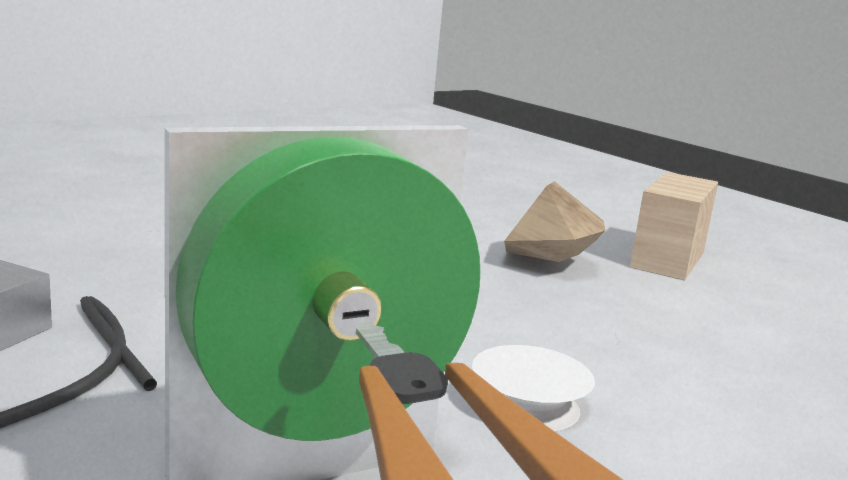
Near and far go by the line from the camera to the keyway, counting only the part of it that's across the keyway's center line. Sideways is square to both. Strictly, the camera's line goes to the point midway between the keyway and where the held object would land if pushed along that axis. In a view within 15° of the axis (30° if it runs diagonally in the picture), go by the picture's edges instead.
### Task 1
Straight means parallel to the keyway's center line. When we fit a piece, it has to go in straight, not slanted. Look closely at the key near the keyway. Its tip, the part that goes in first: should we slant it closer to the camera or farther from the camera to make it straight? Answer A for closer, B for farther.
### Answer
B
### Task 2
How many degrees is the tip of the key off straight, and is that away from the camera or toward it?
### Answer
6°, toward the camera
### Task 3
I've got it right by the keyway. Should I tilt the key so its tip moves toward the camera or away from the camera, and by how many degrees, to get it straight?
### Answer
Tip away from the camera, 6°
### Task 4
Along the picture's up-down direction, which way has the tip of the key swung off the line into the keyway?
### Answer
Upward
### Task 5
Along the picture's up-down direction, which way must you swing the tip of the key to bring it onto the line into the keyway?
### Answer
Downward
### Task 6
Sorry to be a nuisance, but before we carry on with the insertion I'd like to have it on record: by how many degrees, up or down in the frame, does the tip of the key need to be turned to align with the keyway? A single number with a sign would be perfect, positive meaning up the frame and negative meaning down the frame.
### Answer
-4°
